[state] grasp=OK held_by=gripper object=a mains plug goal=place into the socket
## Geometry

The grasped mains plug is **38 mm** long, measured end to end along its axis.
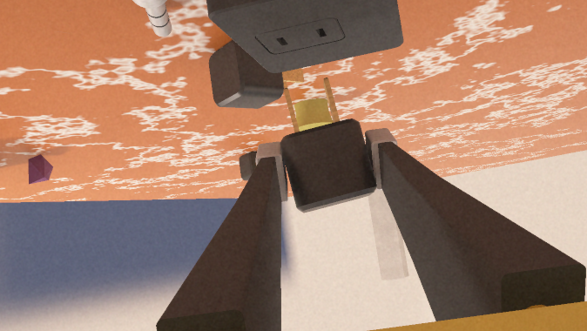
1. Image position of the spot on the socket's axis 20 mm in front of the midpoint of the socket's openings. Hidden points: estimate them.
(311, 99)
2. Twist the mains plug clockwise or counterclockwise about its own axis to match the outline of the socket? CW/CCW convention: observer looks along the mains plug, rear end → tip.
Counterclockwise
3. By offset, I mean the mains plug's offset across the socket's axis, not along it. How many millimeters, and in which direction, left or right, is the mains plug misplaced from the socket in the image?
1.0 mm, left
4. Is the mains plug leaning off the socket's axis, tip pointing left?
Yes
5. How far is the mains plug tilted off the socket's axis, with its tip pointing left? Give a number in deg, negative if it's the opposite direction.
6
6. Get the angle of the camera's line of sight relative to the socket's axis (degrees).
69
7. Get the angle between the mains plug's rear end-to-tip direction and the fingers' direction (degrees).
66
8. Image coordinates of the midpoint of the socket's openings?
(301, 37)
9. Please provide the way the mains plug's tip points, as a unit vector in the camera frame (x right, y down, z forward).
[-0.26, -0.96, 0.08]
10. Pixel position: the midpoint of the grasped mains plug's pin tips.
(305, 85)
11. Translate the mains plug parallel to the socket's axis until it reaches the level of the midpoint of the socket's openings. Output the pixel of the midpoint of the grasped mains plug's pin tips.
(298, 39)
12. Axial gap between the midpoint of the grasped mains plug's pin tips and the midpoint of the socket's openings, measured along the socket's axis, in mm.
15.0 mm
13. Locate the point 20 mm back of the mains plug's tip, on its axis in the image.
(322, 146)
